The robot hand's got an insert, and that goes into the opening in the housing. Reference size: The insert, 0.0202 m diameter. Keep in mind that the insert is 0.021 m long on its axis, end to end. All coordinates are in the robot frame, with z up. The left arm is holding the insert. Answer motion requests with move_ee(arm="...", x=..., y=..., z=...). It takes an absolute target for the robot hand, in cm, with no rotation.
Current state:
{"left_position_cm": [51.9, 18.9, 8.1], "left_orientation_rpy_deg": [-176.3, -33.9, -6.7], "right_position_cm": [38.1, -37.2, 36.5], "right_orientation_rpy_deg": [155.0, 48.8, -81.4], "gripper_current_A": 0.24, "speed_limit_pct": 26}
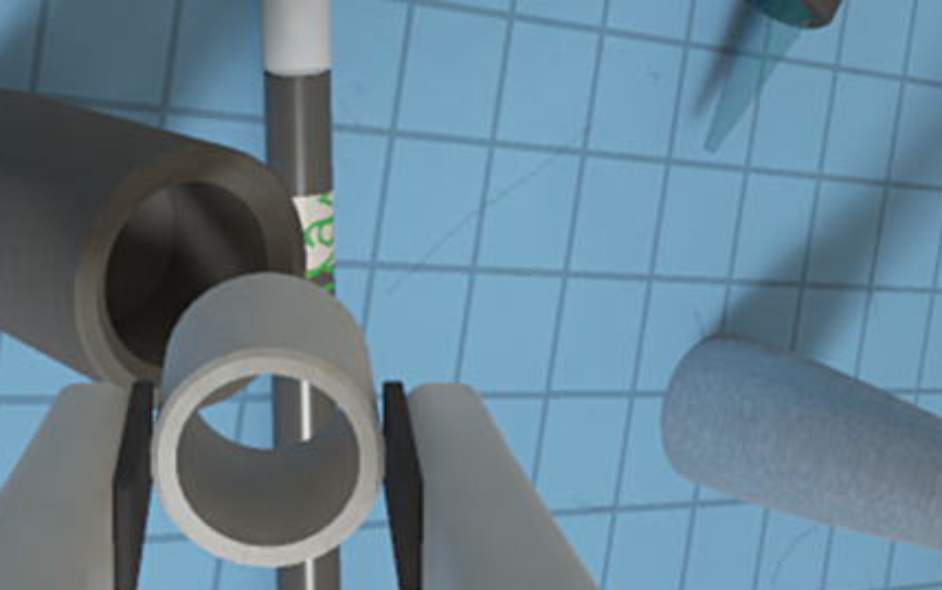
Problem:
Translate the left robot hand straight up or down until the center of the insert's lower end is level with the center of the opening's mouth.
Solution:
move_ee(arm="left", x=51.9, y=18.9, z=6.4)
